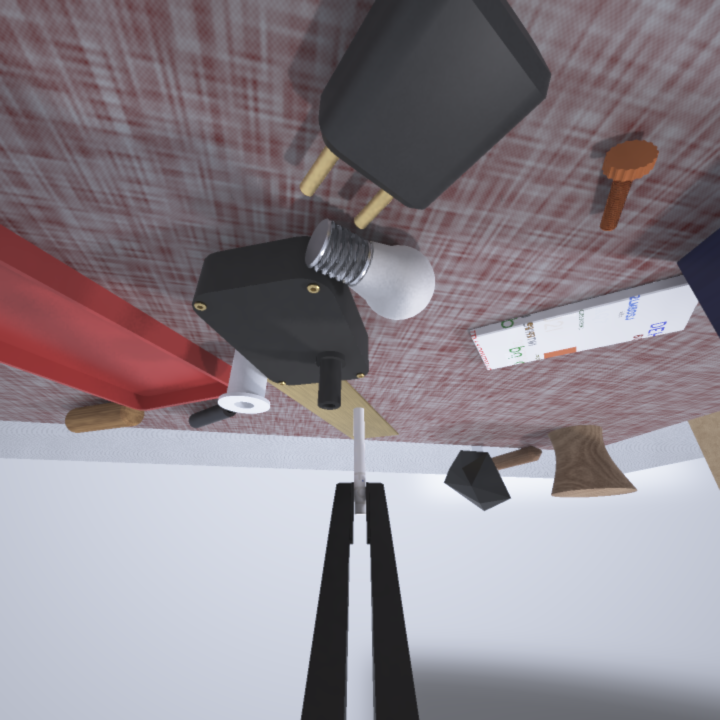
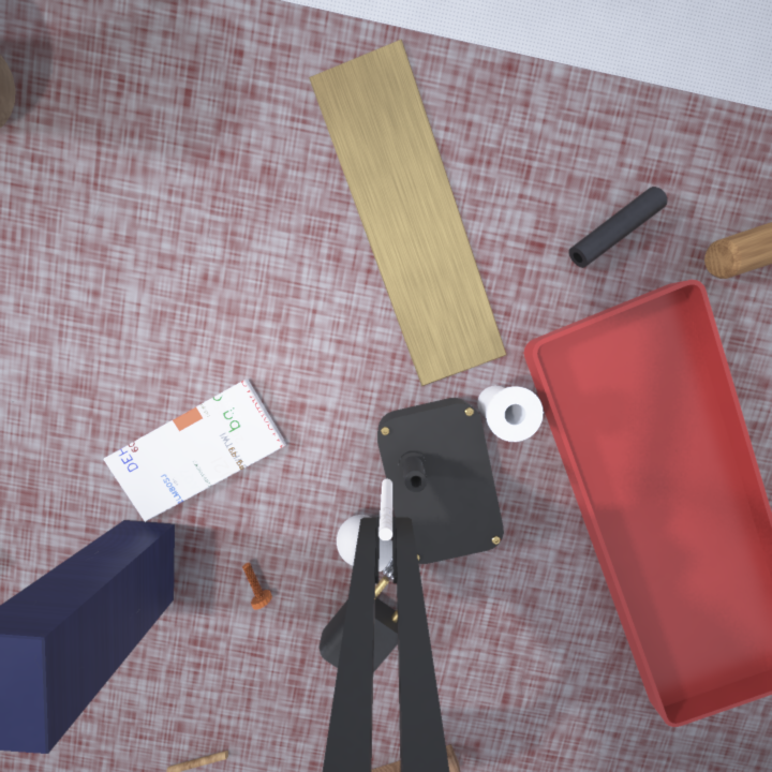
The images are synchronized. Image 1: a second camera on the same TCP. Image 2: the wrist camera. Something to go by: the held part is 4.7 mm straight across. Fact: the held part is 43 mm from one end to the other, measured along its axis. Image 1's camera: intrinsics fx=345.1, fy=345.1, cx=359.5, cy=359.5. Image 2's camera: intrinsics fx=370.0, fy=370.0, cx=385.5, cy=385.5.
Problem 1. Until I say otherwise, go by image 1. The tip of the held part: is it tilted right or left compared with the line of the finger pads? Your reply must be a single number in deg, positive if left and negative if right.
1
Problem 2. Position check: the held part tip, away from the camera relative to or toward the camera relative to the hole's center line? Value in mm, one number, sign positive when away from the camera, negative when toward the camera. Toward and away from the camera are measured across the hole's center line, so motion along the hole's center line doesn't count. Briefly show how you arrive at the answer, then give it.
Image 1: tip at [358, 409], hole at [329, 406]
Image 2: tip at [387, 483], hole at [415, 481]
Let g be the gap along the axis, d the offset away from image 1's camera, and s the offset to the right in image 1
s ≈ 13.4 mm
In image 1 it looks 1.0 mm out along the axis: 0.94 g + 0.35 d - 0.02 s = 1.0
In image 2 it looks -1.7 mm out along the axis: 0.38 g - 0.9 d - 0.24 s = -1.7
Solving: g = 1.7 mm, d = -1.0 mm
Answer: -1.0
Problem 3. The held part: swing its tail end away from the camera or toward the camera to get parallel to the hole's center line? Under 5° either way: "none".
none
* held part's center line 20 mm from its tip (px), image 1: [359, 454]
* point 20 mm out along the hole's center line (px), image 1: [327, 450]
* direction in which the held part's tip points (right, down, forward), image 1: [-0.02, -0.87, 0.49]
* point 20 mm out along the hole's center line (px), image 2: [419, 500]
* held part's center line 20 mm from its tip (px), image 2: [386, 503]
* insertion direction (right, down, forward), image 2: [0.00, -0.12, 0.99]
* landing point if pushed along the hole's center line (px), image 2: [387, 482]
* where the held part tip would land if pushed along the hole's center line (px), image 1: [358, 405]
